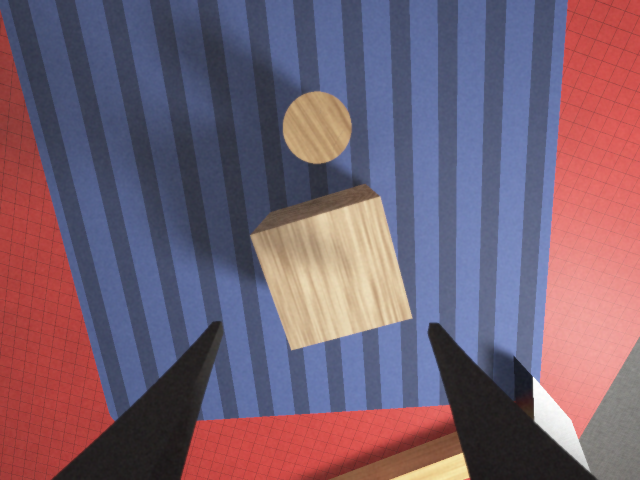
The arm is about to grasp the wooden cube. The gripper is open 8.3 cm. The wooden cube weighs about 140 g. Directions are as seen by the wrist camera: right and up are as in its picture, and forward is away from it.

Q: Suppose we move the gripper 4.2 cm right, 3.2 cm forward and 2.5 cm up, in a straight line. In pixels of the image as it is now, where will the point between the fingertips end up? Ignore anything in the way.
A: (409, 261)

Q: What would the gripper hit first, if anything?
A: The wooden cube

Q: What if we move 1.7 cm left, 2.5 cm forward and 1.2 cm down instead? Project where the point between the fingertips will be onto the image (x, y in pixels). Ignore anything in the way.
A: (287, 339)

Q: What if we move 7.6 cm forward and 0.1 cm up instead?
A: (323, 295)

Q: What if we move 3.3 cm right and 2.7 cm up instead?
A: (406, 259)

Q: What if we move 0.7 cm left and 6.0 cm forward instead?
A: (311, 301)
